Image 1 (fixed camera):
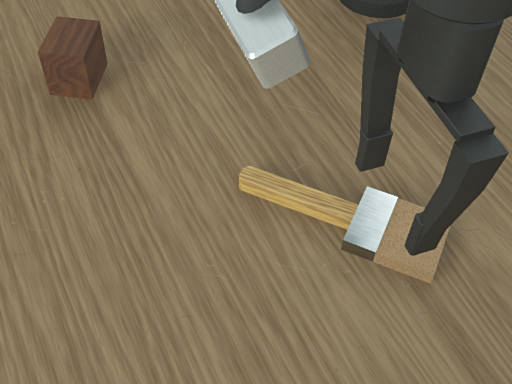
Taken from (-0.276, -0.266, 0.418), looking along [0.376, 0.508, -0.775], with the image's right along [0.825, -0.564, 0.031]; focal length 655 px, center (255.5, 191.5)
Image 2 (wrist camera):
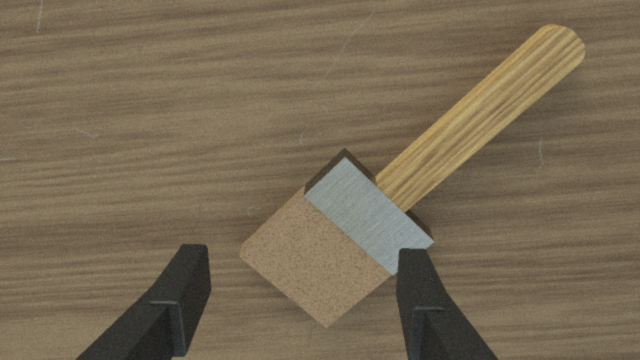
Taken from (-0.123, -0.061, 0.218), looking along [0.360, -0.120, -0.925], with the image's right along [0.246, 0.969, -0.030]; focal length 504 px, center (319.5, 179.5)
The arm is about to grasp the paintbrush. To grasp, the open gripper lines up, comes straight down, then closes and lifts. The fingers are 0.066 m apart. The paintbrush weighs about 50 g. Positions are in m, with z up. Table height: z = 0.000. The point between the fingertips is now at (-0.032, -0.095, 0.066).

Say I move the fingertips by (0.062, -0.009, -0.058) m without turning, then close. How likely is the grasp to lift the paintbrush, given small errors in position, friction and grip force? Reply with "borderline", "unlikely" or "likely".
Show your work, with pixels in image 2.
Open fingertips: (258, 312) and (389, 315)
Their height above the table: 0.008 m
Way in: clear.
The fingers overlap it by 0.004 m from their tips.
They meet a corner or a slope.
That's too steep for friction to hold.
Answer: unlikely

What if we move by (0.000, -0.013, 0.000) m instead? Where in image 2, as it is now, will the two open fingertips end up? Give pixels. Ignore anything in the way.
(176, 275) and (361, 279)

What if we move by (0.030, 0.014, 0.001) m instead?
(272, 330) and (452, 334)

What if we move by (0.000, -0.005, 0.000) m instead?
(196, 271) and (383, 275)

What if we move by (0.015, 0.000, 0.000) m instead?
(223, 302) and (404, 306)

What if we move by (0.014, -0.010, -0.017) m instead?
(207, 281) and (373, 284)

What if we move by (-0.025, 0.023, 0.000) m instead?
(251, 190) and (452, 193)

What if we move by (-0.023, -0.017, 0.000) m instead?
(142, 222) and (336, 225)
